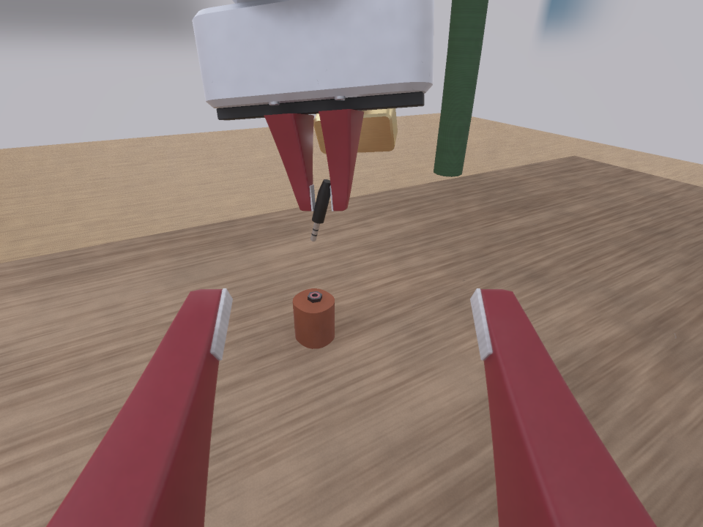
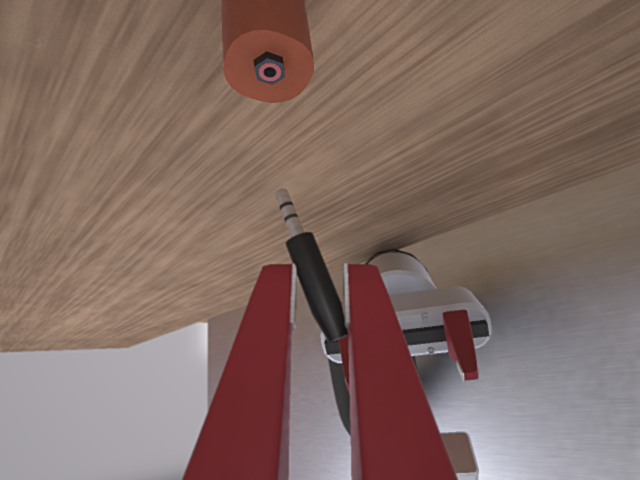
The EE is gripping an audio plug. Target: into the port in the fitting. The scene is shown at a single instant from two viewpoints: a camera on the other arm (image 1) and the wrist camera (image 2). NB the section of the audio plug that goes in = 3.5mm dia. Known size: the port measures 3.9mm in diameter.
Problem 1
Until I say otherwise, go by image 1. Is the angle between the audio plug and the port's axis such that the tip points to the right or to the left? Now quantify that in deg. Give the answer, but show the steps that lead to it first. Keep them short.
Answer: Tip at [312, 240]
30 mm back along its center line: [323, 195]
If it were straight, that would be at [311, 192]
The difference has a component of 12.4 px to the right
At about 1.8 px/mm, that's 12.4 / 1.8 = 6.9 mm
Its back end leans asin(6.9 / 30) = 13° that way, so its tip points to the left
So: Left, 13°
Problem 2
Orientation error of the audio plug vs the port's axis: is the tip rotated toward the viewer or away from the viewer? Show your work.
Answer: If it were straight, the audio plug would be seen about 63° from end-on
It's seen about 58° from end-on
Its back end leans 63 - 58 = 5° toward the viewer, so its tip points away from the viewer
So: Away
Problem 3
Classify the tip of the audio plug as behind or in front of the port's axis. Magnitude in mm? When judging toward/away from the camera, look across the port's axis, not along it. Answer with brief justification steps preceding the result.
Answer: Image 1: tip at [312, 240], port at [314, 295]
Image 2: tip at [280, 191], port at [269, 72]
Let g be the gap along the axis, d the offset away from image 1's camera, and s the offset to the right in image 1
s ≈ 0.0 mm
In image 1 it looks 32.9 mm out along the axis: 0.82 g + 0.58 d = 32.9
In image 2 it looks 27.4 mm out along the axis: 0.68 g - 0.67 d - 0.29 s = 27.4
Solving: g = 40.2 mm, d = -0.1 mm
So: In front, 0.1 mm
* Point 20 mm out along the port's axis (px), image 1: [313, 269]
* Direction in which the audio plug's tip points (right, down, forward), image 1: [-0.26, 0.79, 0.55]
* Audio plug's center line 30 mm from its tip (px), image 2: [323, 300]
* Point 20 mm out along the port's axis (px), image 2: [274, 127]
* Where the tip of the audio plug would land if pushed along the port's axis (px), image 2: [270, 72]
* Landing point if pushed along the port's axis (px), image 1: [314, 295]
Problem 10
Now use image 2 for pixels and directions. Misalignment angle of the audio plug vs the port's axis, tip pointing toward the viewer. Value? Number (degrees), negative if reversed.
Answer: 0
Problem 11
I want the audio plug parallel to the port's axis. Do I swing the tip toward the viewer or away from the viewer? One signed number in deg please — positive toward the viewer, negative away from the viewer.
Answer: 0
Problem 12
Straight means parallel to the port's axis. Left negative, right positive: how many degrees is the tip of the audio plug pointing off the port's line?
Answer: -15°
